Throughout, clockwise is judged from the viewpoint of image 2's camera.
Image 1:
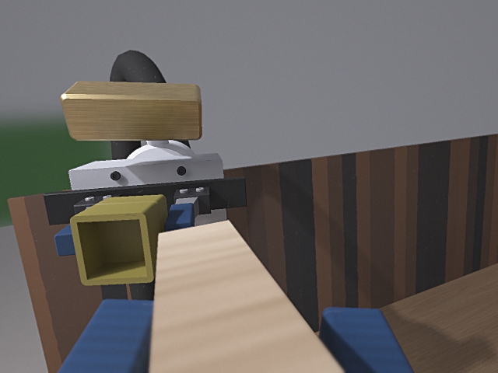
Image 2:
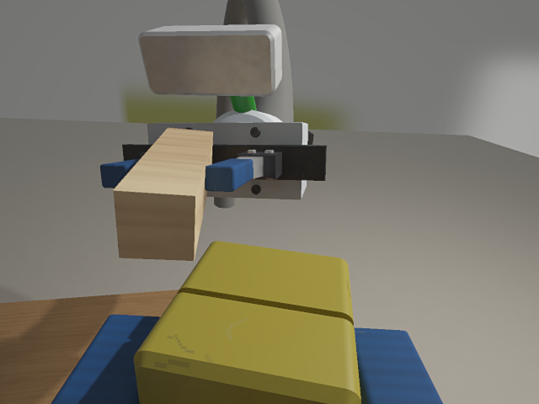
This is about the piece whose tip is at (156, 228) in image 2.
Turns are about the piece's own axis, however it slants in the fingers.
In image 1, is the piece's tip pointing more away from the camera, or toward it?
Away

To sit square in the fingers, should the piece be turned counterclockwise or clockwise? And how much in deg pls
Counterclockwise, 9°
